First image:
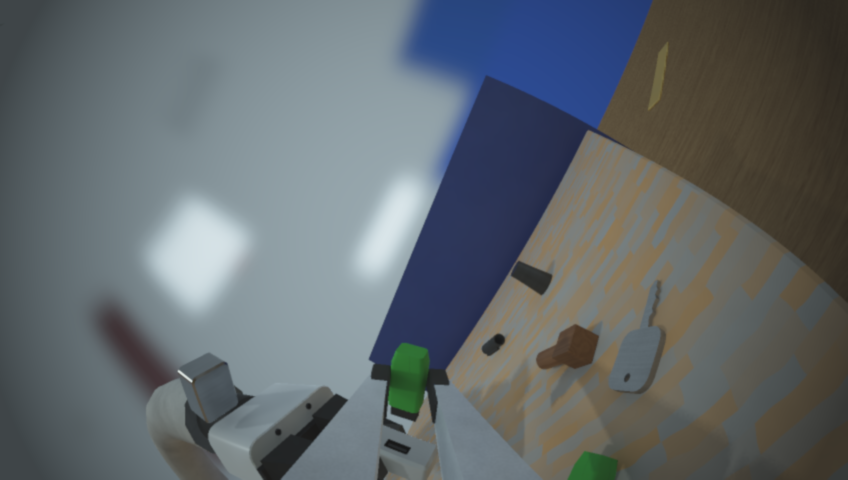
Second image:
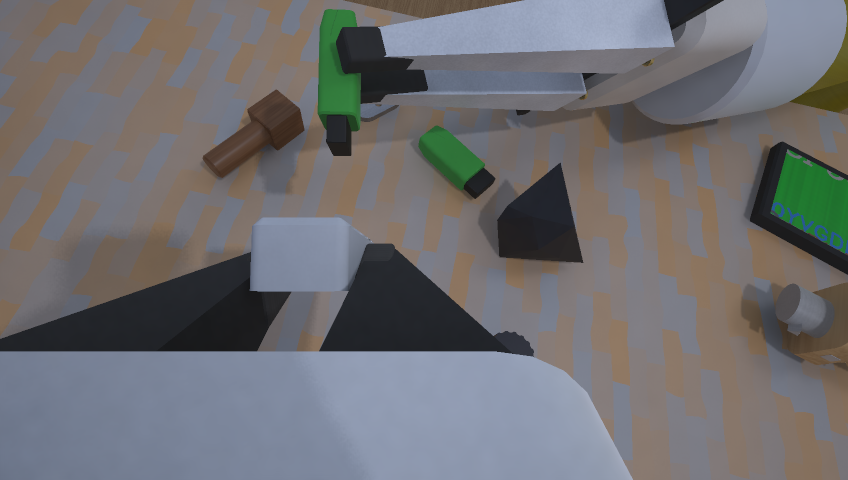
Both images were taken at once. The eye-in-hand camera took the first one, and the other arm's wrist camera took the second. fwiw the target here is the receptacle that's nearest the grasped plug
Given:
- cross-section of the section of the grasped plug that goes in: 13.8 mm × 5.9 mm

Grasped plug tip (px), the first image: [404, 414]
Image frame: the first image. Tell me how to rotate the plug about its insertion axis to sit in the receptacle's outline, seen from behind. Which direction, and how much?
Clockwise, 3 degrees
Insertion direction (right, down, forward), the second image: [0.00, 1.00, -0.09]
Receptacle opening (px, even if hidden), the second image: [341, 233]
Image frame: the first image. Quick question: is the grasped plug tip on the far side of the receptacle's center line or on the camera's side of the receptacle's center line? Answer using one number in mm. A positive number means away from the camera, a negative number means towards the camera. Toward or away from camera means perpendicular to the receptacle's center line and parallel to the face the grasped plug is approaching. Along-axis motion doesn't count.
0.9
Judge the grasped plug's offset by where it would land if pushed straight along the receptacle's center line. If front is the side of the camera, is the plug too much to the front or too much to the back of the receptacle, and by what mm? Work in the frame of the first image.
Too much to the back, 0.9 mm.
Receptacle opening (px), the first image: [397, 446]
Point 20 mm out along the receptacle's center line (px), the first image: [399, 423]
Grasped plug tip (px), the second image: [339, 149]
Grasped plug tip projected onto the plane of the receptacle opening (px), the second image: [337, 234]
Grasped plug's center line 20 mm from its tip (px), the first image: [407, 386]
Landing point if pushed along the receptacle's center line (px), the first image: [400, 446]
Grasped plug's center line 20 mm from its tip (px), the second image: [340, 87]
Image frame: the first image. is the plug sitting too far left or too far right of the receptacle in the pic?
too far right
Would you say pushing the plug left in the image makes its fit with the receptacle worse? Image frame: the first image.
No
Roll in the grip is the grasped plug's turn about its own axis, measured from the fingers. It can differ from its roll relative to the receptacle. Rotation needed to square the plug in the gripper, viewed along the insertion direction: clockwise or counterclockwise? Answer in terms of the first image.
Counterclockwise
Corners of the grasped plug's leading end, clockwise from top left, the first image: [394, 407], [419, 415], [415, 422], [389, 414]
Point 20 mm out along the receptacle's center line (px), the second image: [342, 167]
